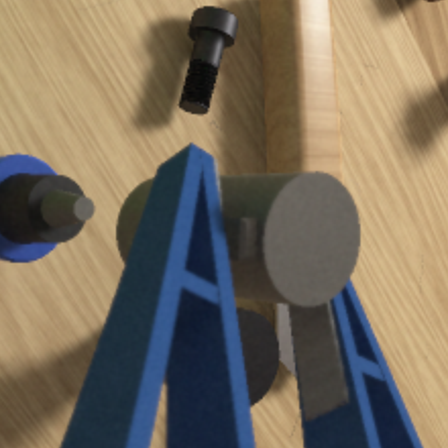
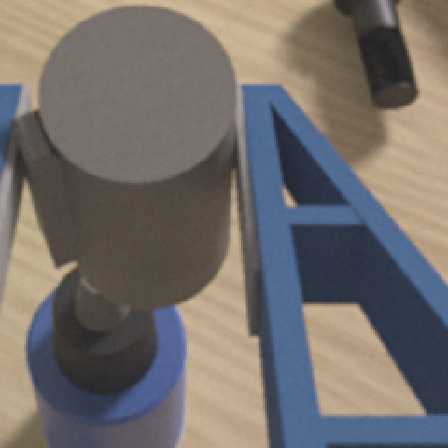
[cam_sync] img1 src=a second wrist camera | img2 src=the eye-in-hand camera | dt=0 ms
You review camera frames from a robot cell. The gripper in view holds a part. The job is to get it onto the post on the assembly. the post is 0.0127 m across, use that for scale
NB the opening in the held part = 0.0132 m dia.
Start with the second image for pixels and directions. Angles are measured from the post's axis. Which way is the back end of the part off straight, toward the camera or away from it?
Toward the camera, by 3.4°.
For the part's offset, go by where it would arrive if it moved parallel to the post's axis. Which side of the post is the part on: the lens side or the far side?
the lens side
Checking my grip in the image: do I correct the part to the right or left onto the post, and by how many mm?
Left, 6 mm
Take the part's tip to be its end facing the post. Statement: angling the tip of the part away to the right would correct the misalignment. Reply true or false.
false
